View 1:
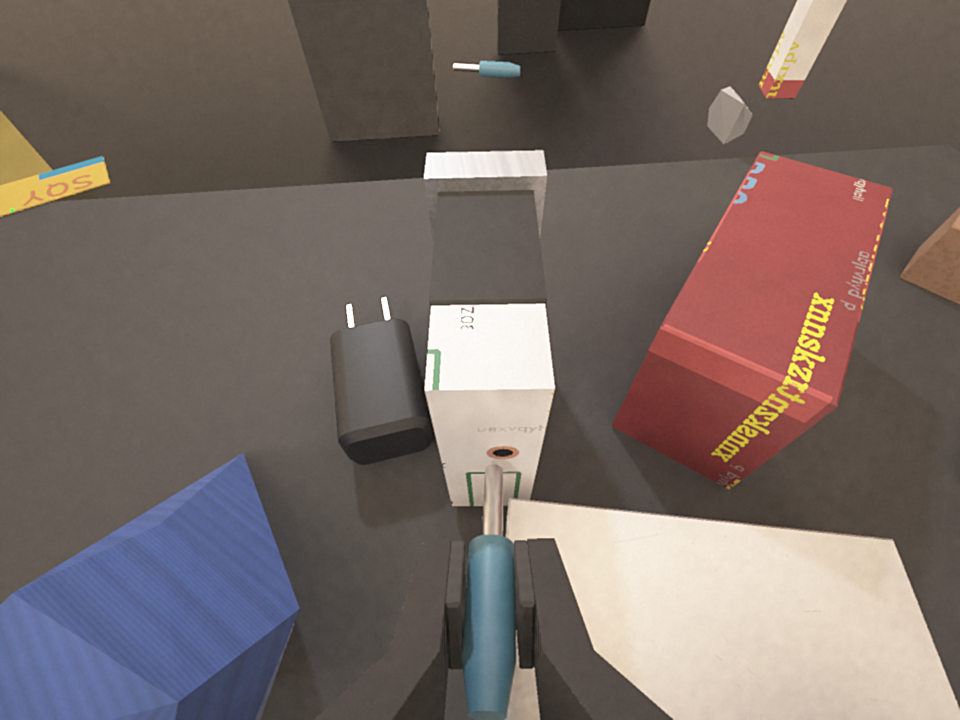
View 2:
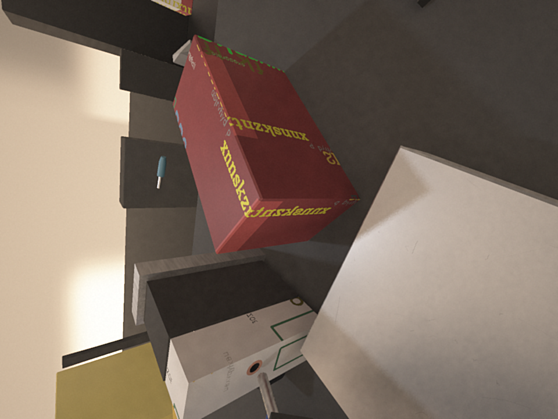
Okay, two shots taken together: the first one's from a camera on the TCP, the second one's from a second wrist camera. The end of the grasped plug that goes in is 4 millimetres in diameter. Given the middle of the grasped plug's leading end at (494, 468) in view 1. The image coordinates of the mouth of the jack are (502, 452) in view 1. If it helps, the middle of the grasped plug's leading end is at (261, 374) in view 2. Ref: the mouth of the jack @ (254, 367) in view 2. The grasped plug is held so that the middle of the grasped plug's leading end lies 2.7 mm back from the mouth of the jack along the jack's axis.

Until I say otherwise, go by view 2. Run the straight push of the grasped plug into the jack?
Not yet. Swing the grasped plug's rear end 15° to the right and 6° further from the camera, pivoting on its tip. Move the grasped plug 0.7 mm to the left and 2.8 mm nearer to the camera. Then slide it straight in.
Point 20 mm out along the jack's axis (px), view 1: (506, 549)
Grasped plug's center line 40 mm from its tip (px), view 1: (488, 686)
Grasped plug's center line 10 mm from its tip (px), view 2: (269, 401)
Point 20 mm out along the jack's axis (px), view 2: (285, 416)
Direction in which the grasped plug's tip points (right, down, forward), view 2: [-0.34, -0.41, 0.84]
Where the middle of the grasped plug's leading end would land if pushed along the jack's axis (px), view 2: (257, 369)
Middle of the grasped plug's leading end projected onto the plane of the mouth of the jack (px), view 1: (493, 456)
